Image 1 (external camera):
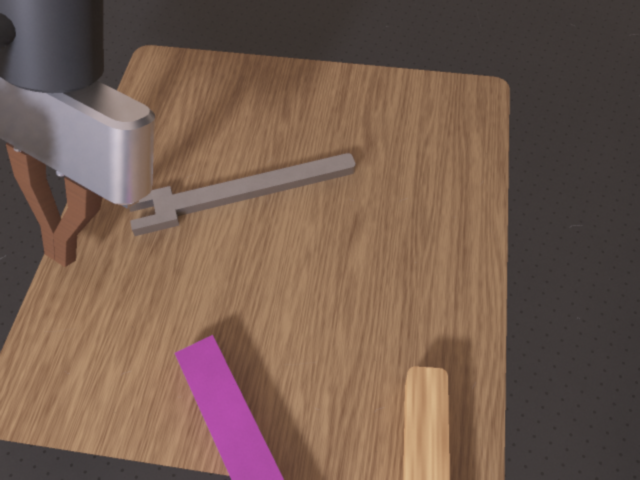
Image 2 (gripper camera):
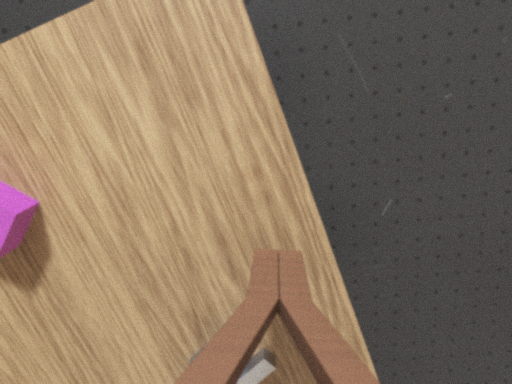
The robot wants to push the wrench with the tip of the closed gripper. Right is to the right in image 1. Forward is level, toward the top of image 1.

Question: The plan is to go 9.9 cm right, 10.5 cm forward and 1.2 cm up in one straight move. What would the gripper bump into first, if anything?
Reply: Nothing
